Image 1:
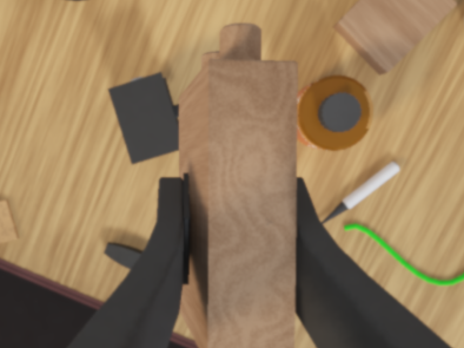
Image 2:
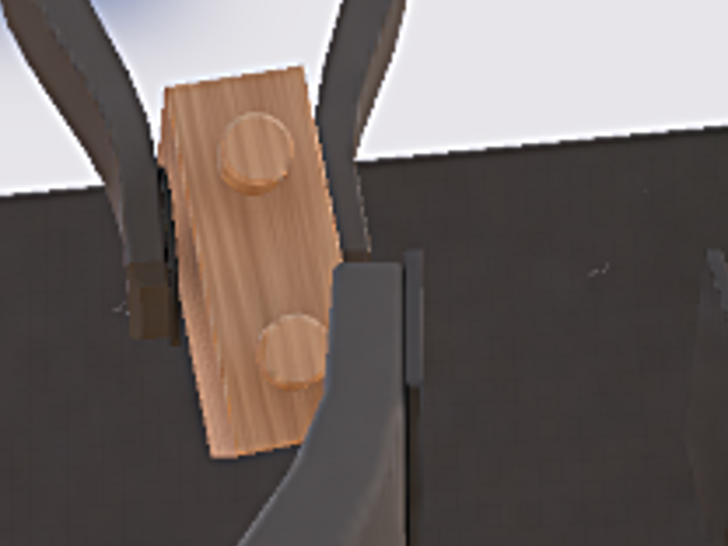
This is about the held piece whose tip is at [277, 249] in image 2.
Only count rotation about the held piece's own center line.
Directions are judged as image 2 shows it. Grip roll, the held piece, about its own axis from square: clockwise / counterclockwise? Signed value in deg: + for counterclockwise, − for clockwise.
7

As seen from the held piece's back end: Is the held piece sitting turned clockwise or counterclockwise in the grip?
clockwise

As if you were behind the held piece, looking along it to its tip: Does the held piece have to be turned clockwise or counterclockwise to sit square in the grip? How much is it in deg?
counterclockwise, 7°

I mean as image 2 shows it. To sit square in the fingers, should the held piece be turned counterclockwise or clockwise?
clockwise
